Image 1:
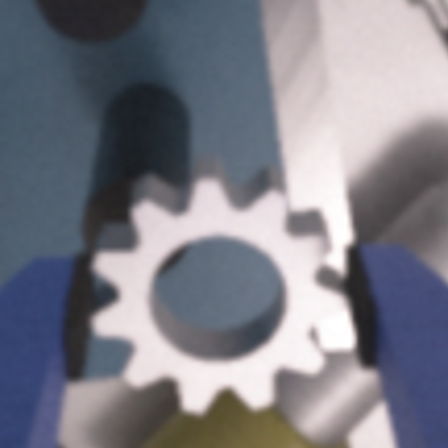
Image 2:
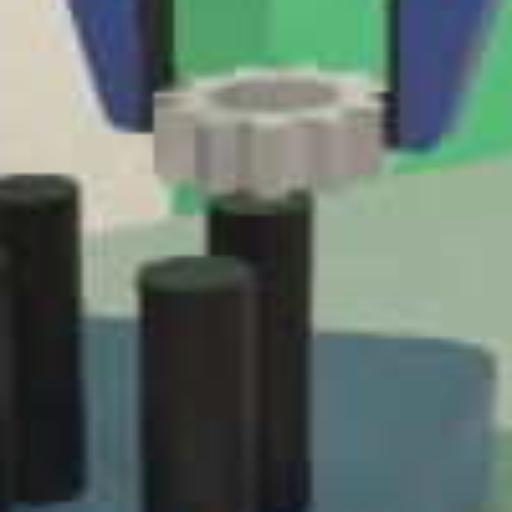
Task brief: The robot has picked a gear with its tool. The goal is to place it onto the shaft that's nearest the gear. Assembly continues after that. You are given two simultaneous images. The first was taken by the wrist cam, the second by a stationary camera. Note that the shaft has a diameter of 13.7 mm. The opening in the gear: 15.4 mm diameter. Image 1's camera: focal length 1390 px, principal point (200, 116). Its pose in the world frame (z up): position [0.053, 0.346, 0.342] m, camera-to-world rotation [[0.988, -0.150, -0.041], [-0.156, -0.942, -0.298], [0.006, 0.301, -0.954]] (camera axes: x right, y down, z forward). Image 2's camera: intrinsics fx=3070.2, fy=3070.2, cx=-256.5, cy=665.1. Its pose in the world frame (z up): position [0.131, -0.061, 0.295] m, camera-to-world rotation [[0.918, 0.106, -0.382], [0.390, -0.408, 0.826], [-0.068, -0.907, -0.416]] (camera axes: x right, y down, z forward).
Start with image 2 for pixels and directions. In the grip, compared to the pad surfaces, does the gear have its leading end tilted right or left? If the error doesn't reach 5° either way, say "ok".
ok

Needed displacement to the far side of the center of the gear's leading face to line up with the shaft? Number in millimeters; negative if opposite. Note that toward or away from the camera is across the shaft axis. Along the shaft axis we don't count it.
+3

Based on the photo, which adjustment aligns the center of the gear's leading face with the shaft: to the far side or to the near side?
Far side
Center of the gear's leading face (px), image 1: (217, 269)
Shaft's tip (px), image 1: (136, 229)
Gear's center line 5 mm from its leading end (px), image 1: (217, 287)
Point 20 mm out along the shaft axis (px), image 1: (129, 298)
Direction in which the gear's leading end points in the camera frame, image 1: [0.00, -0.31, 0.95]
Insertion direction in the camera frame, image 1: [-0.01, -0.30, 0.95]
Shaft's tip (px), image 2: (194, 272)
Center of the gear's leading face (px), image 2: (273, 164)
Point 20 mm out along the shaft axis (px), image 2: (193, 107)
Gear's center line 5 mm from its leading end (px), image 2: (273, 122)
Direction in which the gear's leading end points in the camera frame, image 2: [0.07, 0.90, 0.42]
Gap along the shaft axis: 14 mm
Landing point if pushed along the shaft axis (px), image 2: (273, 278)
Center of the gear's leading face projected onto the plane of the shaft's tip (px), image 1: (215, 223)

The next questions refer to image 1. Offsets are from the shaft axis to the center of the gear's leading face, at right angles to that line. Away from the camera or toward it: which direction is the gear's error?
Toward the camera.

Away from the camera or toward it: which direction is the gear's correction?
Away from the camera.
